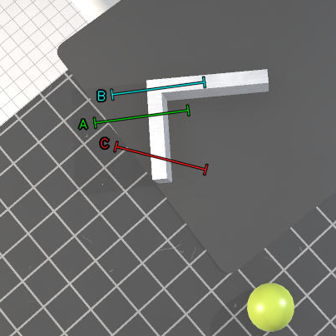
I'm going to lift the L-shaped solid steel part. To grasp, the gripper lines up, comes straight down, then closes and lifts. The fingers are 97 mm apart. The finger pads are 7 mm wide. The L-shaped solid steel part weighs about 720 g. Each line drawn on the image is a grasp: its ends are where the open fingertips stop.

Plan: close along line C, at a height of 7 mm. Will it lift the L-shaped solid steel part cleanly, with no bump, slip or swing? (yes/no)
no
